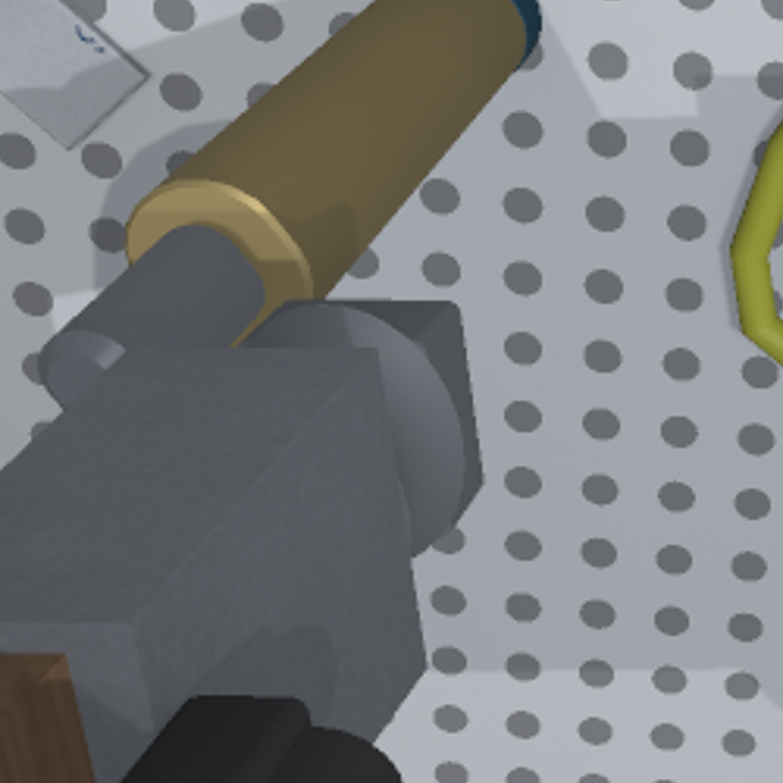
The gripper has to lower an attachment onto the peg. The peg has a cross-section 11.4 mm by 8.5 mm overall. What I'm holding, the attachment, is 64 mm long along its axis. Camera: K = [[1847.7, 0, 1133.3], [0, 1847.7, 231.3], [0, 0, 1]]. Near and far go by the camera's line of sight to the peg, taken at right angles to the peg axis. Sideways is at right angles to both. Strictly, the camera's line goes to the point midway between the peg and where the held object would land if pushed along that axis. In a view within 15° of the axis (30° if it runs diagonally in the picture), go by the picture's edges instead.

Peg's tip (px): x=91, y=396
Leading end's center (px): x=385, y=395
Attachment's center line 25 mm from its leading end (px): x=253, y=549
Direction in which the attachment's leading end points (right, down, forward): [0.00, -0.36, 0.93]
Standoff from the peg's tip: 2.3 mm
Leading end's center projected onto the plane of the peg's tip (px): x=394, y=382
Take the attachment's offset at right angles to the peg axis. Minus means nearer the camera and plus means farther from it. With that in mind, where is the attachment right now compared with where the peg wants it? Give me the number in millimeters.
-18.2 mm
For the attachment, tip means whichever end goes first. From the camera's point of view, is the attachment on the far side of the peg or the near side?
The near side
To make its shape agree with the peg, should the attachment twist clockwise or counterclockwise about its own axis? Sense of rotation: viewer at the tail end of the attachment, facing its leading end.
Counterclockwise
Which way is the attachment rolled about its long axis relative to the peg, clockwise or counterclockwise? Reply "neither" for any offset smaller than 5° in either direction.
Clockwise
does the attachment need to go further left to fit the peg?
yes
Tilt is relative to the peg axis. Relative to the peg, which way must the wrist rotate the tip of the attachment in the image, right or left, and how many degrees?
Left, 4 degrees
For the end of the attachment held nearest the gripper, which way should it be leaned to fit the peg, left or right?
right
